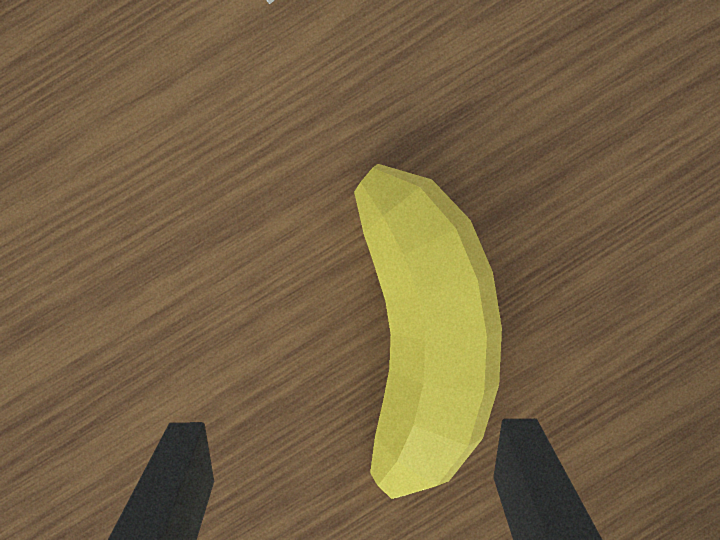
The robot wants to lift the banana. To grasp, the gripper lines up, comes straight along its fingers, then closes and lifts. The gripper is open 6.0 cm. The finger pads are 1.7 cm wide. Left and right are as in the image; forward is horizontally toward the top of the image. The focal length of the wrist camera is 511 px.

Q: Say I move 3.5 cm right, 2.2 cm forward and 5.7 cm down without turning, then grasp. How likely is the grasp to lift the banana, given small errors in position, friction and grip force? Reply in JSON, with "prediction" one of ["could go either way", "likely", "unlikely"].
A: {"prediction": "likely"}

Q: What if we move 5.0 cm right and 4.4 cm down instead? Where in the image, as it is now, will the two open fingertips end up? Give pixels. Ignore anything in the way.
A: [421, 398] and [623, 396]

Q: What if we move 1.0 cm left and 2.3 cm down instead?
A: [196, 420] and [433, 417]

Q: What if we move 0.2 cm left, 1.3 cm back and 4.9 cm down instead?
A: [247, 436] and [444, 434]
